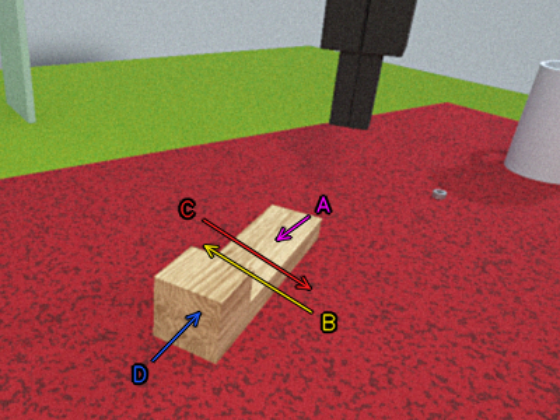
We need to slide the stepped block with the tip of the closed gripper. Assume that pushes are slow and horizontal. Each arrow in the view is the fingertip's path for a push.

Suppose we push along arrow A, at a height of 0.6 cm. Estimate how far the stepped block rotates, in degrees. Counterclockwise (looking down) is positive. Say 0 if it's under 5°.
0
